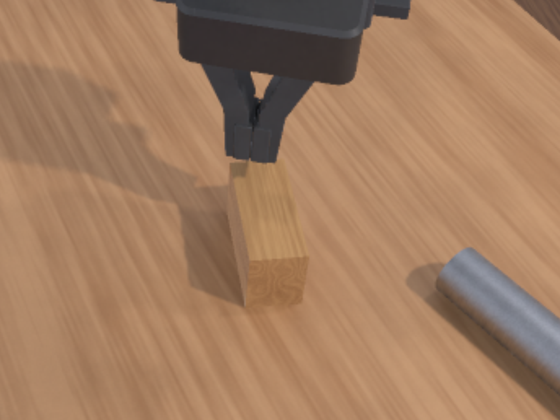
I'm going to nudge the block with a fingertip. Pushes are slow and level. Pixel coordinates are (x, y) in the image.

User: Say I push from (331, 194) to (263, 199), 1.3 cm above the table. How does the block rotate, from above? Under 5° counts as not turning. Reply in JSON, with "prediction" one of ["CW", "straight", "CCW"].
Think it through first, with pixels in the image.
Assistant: In the image, it goes mostly left.
The center of mass is at (265, 232). Projected to the push's height, it's at (264, 236).
The push's line passes above the center of mass.
Pushing left, above the center of mass, turns it counterclockwise.
Answer: {"prediction": "CCW"}
